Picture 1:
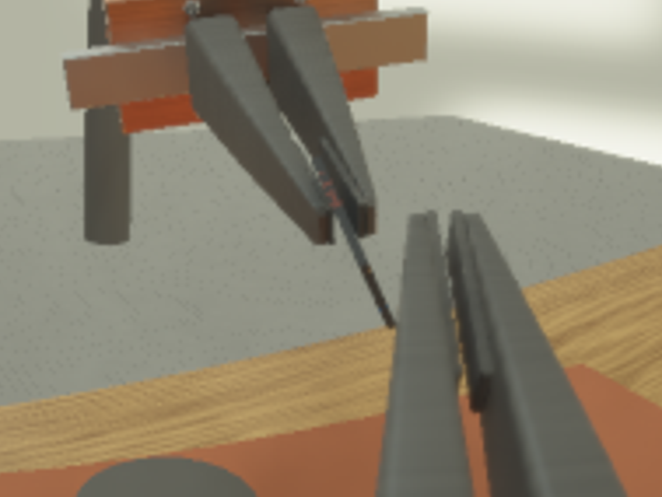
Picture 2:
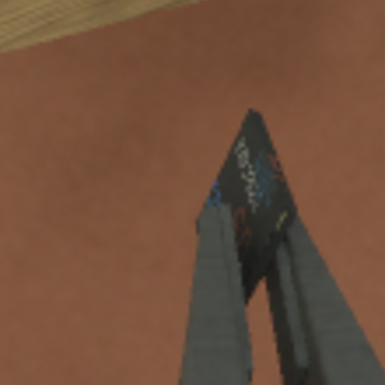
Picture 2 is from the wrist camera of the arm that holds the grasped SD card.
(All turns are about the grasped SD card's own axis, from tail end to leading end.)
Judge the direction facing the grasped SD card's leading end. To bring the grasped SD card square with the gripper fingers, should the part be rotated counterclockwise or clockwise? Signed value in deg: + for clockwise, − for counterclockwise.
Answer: 20
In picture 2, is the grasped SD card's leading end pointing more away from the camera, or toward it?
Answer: away
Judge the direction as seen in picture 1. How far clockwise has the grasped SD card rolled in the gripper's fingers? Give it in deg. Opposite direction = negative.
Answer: -20
